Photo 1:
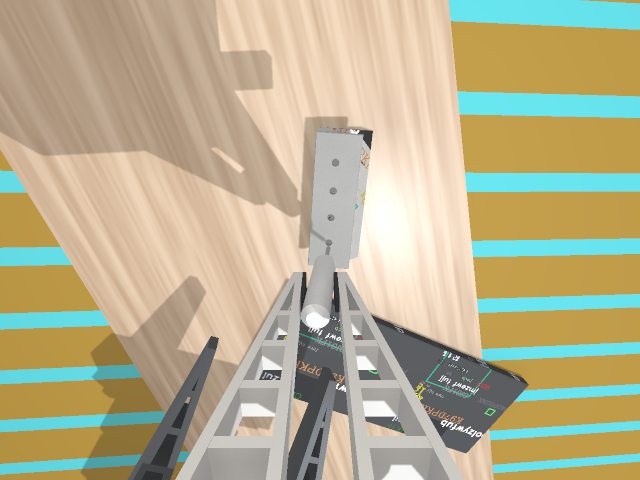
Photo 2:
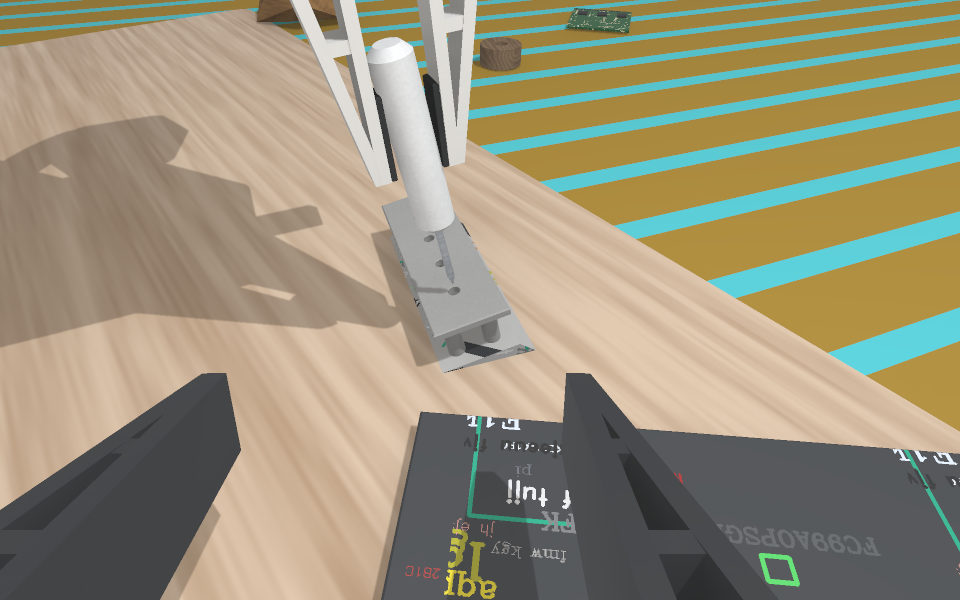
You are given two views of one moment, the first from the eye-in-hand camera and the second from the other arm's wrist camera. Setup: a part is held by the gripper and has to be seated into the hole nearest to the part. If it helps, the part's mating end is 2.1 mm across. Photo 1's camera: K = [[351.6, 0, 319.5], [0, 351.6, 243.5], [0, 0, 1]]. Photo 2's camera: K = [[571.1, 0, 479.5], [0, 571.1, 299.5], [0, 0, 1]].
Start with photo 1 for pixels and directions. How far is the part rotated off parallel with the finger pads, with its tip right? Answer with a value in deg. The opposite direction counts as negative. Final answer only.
5.4
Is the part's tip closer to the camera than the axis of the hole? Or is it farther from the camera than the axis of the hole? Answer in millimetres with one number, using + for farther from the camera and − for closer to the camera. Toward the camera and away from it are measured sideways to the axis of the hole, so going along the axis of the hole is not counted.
0.5
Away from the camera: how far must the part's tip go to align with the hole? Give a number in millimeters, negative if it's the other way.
-0.5
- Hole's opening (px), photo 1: [328, 242]
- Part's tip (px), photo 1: [328, 245]
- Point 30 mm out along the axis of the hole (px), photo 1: [324, 268]
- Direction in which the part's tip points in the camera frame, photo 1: [0.09, -0.37, 0.92]
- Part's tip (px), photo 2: [453, 283]
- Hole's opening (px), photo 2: [453, 290]
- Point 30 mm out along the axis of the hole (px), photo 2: [429, 201]
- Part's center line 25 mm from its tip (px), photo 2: [432, 209]
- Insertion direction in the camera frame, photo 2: [0.16, 0.71, 0.69]
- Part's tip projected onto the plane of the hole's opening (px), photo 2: [455, 291]
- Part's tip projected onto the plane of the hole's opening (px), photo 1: [329, 243]
